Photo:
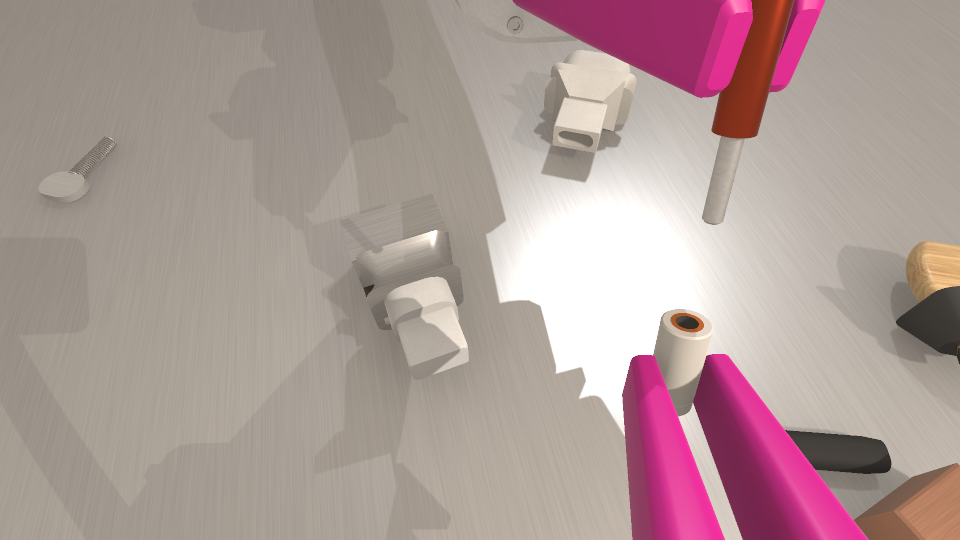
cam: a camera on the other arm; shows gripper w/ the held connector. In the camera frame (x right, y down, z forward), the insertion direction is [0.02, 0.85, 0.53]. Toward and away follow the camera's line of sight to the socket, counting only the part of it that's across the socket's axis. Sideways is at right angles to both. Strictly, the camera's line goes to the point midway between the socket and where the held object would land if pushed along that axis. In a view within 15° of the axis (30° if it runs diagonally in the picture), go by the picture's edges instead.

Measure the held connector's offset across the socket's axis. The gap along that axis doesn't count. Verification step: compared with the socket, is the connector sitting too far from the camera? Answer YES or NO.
YES

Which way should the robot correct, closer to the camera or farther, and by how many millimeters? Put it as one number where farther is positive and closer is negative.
-6.3 mm
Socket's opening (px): (687, 322)
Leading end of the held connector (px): (711, 221)
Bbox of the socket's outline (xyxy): [675, 315, 698, 329]
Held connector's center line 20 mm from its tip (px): (736, 121)
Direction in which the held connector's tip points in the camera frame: [0.02, 0.85, 0.53]
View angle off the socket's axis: 55 deg
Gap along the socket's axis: 20.9 mm
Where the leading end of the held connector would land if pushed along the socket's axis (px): (690, 306)
